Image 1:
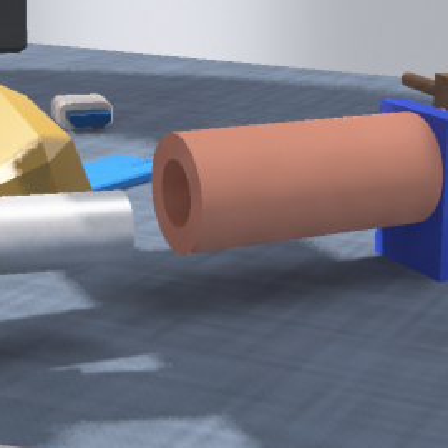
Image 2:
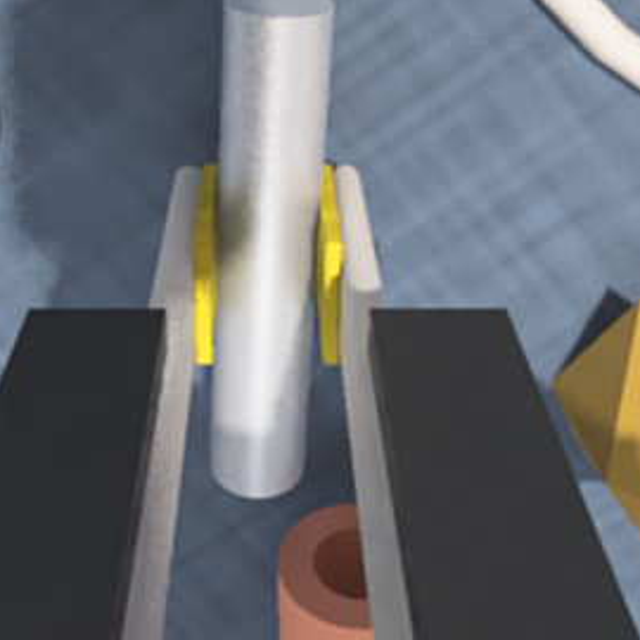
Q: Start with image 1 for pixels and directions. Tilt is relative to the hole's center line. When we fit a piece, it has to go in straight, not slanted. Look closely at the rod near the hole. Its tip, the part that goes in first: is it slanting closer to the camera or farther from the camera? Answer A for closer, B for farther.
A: A

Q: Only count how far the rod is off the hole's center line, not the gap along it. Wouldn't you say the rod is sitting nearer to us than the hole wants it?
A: Yes

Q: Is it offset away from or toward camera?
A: Toward

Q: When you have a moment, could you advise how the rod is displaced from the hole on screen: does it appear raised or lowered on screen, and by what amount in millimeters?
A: Lowered, 5.4 mm

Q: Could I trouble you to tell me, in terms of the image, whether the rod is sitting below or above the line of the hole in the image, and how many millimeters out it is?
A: Below, 5.4 mm

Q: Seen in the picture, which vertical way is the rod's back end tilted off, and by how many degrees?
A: Up, 2.7°

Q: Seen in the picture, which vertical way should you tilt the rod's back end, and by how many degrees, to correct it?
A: Down, 2.7°
